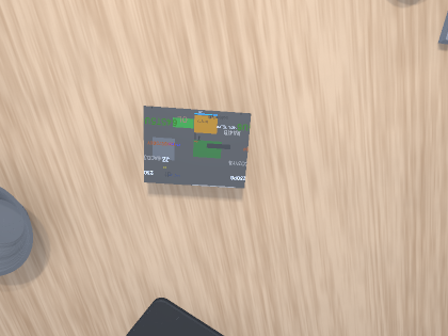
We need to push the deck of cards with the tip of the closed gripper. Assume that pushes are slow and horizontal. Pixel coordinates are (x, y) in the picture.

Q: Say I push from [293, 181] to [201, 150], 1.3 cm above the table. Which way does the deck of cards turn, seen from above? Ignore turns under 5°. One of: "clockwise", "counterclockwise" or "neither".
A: neither
